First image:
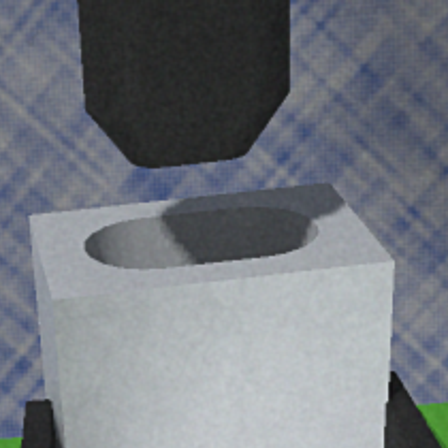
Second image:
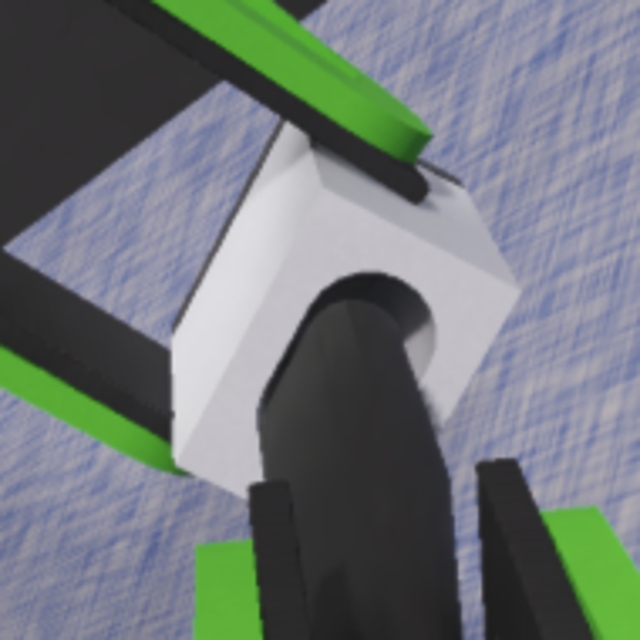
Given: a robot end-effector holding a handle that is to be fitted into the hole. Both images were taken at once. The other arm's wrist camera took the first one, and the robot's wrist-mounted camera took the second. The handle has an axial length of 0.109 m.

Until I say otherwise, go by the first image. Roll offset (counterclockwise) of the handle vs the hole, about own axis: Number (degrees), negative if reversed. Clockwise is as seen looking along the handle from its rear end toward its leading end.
1.4
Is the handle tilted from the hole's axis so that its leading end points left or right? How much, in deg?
0.0 deg
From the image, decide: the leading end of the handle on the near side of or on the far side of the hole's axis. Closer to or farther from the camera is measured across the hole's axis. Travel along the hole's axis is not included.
Near side
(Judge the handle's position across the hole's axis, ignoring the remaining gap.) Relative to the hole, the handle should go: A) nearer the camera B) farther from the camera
B
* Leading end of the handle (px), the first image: (188, 154)
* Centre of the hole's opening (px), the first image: (201, 236)
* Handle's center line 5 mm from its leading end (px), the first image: (186, 84)
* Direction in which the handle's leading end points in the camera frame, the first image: [0.06, 0.84, 0.54]
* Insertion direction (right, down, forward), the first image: [0.06, 0.84, 0.54]
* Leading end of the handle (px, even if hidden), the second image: (326, 375)
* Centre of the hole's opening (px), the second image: (345, 379)
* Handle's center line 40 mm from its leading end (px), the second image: (370, 569)
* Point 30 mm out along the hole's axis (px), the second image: (378, 509)
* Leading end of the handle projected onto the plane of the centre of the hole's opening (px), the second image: (320, 348)
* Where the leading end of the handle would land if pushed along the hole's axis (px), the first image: (192, 252)
